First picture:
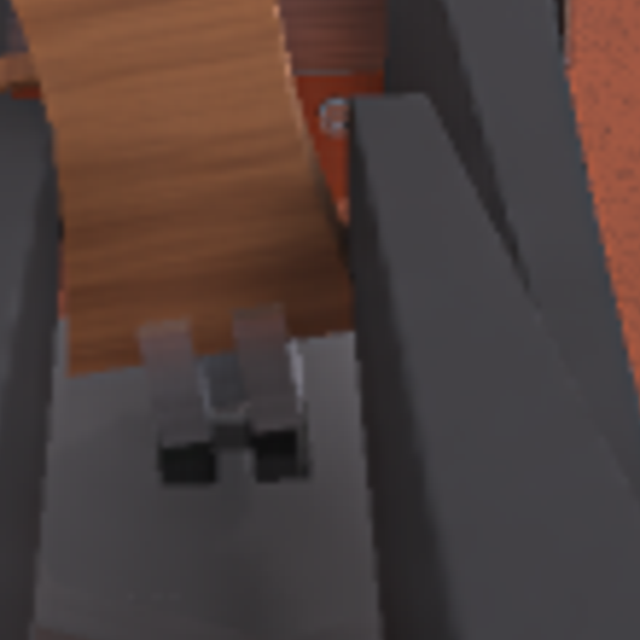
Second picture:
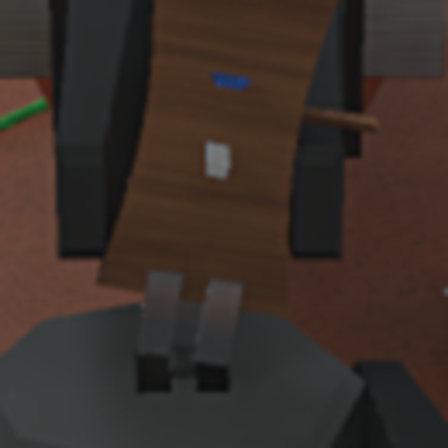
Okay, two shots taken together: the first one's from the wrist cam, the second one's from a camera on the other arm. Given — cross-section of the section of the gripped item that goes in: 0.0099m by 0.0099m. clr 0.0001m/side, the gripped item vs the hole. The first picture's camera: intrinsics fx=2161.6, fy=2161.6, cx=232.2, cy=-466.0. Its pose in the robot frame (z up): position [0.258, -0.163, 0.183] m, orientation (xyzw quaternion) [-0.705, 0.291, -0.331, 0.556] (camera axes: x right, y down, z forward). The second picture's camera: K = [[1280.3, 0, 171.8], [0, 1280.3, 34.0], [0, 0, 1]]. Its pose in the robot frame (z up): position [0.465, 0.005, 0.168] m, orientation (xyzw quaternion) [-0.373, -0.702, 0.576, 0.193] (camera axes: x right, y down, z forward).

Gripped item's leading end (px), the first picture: (231, 391)
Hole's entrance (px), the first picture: (231, 431)
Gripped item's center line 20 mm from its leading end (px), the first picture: (181, 145)
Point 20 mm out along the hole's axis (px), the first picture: (230, 179)
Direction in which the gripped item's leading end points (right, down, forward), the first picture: [0.17, 0.95, 0.28]
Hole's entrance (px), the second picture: (183, 370)
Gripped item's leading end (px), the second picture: (183, 341)
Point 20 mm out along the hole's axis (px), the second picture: (182, 196)
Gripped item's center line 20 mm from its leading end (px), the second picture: (213, 167)
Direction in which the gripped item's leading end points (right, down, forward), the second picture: [-0.16, 0.97, 0.16]
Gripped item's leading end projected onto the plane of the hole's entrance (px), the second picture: (183, 369)
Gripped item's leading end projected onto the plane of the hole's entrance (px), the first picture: (231, 432)

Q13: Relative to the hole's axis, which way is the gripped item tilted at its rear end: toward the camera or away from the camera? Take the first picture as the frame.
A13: Toward

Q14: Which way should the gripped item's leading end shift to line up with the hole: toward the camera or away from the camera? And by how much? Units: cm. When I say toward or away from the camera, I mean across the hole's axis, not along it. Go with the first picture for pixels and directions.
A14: 0.0 cm

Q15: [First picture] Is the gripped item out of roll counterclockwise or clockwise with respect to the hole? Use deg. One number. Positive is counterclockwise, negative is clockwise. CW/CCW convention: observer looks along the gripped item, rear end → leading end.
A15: -3

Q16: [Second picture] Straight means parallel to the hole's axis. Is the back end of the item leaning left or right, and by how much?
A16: Right, 10°

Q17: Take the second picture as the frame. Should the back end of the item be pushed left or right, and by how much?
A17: Left, 10°
